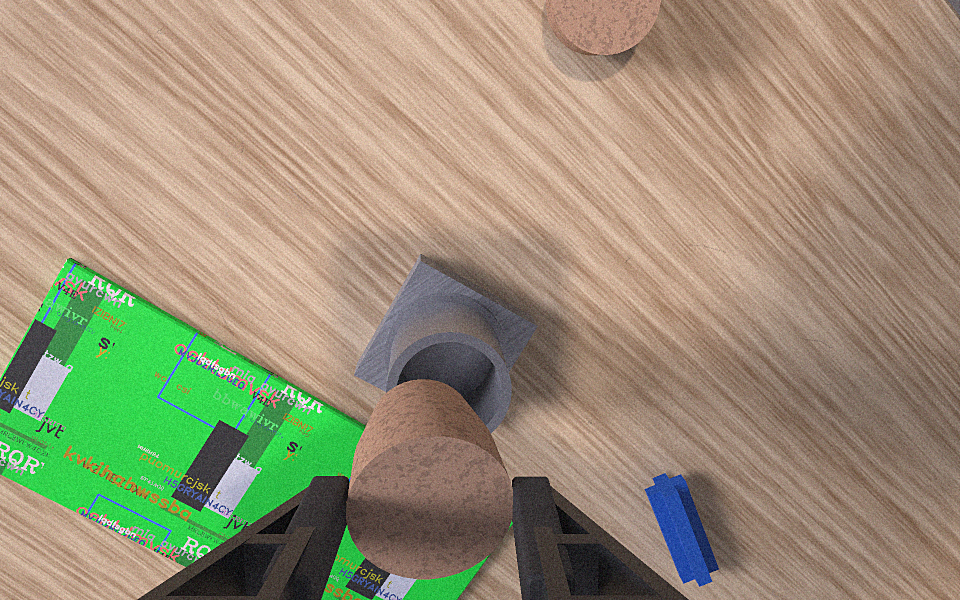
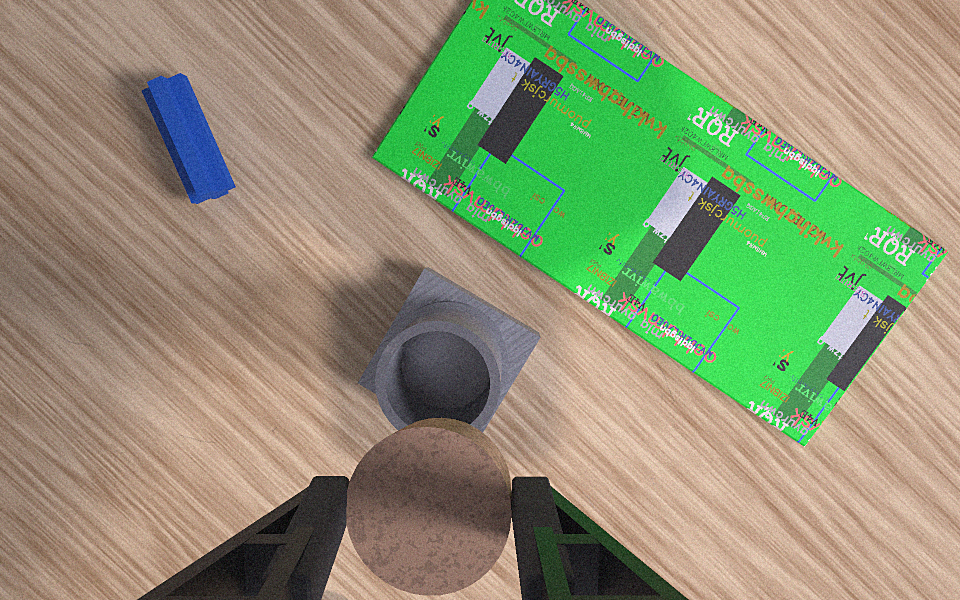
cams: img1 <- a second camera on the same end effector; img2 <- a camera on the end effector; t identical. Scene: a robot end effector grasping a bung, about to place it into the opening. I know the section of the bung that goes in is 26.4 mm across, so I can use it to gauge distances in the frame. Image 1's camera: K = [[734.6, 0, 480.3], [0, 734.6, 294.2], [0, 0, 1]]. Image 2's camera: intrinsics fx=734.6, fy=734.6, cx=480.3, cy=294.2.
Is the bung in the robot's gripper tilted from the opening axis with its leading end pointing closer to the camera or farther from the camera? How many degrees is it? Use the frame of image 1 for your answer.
Closer, 5 degrees
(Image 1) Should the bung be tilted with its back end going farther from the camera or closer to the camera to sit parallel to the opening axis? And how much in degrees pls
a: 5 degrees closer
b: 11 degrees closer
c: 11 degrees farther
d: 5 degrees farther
a
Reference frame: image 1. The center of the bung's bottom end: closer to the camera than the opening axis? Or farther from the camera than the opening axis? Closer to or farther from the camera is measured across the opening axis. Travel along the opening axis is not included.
Closer
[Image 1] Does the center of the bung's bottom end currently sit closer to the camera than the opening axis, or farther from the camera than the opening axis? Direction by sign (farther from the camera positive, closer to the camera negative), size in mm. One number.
-10
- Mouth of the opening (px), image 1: (449, 392)
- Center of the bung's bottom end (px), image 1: (421, 425)
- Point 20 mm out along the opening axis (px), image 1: (451, 424)
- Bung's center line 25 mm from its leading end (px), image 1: (429, 498)
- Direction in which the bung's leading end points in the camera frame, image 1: [-0.13, -0.33, 0.93]
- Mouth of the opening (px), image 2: (437, 383)
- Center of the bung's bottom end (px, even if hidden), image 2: (451, 470)
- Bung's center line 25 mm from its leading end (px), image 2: (430, 505)
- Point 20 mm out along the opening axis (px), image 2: (429, 401)
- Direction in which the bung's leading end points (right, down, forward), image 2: [0.10, 0.00, 0.99]
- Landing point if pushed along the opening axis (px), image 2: (463, 419)
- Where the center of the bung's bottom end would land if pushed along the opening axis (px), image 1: (422, 358)
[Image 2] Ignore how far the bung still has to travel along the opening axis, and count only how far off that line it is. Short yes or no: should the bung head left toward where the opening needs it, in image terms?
Yes
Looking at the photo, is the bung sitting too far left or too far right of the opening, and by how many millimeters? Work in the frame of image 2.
Too far right, 7 mm
